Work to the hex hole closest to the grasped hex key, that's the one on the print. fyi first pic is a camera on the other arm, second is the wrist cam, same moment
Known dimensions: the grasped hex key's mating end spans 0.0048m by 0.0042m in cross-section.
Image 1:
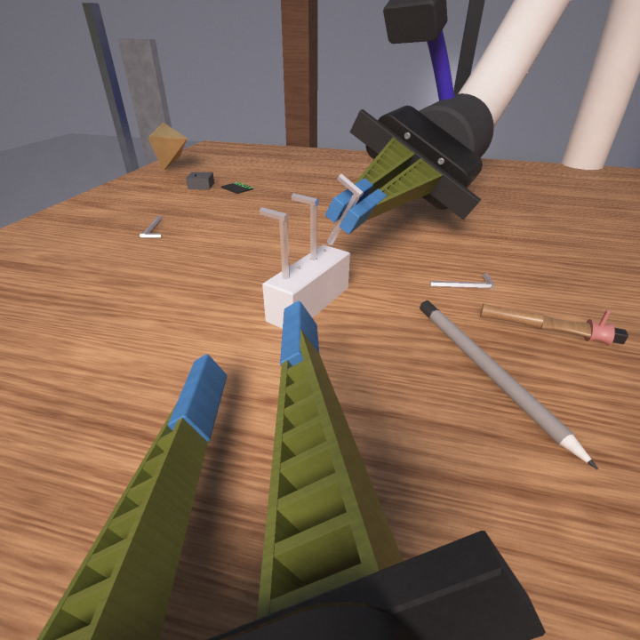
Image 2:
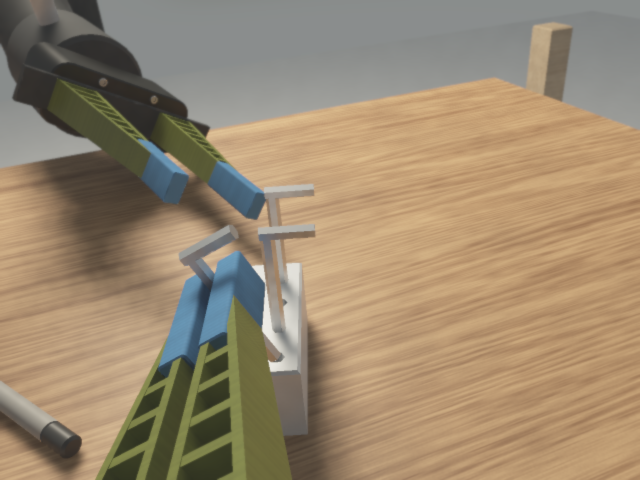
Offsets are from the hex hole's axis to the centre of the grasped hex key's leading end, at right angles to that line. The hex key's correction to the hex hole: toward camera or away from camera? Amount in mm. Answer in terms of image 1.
Toward camera, 3.5 mm.

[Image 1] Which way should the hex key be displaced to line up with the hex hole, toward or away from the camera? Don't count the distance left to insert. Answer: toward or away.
toward

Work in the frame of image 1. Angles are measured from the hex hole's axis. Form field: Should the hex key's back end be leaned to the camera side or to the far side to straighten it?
The back end should be leaned 17.0° to the far side.

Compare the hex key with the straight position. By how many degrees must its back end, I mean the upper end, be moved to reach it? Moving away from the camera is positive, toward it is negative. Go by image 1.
+17.0°

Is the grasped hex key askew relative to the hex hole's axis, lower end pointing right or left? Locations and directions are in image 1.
left

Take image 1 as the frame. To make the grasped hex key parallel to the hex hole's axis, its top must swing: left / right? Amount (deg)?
left, 22.2°
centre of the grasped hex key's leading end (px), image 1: (329, 243)
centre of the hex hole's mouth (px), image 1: (326, 250)
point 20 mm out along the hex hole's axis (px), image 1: (326, 222)
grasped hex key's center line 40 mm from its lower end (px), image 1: (355, 197)
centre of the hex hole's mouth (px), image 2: (277, 357)
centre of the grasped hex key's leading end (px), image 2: (275, 357)
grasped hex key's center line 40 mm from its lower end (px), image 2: (197, 264)
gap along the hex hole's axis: 3.8 mm
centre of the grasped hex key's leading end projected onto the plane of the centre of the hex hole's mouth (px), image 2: (276, 366)
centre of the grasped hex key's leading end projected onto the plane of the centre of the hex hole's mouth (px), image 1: (329, 248)
